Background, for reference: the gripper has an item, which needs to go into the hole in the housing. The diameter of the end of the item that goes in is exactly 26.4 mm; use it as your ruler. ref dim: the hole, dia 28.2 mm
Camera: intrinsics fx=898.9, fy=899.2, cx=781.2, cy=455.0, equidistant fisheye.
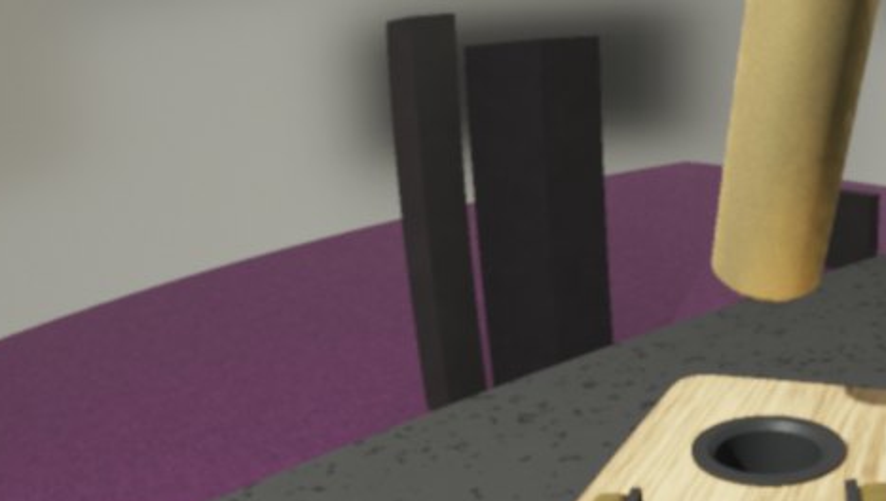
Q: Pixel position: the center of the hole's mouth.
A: (768, 445)
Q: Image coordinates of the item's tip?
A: (765, 274)
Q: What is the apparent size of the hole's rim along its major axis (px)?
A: 107 px
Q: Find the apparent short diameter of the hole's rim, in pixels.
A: 47 px
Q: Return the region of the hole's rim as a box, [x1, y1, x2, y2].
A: [715, 423, 822, 470]
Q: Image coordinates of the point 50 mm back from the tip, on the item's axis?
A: (798, 82)
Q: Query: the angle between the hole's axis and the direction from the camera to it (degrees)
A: 64.1°
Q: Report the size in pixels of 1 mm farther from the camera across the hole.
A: 1.7
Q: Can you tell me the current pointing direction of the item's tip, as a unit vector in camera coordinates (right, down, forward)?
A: [-0.15, 0.70, 0.70]
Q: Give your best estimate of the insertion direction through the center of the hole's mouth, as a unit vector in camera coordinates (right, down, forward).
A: [-0.01, 0.90, 0.45]
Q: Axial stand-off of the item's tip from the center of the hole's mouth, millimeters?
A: 46.3 mm
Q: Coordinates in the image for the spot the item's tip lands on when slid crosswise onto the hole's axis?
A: (768, 273)
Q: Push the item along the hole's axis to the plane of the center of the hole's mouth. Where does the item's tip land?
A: (766, 447)
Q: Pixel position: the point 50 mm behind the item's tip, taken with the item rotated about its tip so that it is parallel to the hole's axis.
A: (766, 66)
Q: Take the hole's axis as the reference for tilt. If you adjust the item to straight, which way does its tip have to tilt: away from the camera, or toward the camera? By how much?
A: Toward the camera, 18.6 degrees
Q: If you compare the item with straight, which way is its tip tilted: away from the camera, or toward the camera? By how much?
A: Away from the camera, 18.6 degrees
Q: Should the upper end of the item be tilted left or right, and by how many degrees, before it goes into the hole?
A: Left, 7.9 degrees
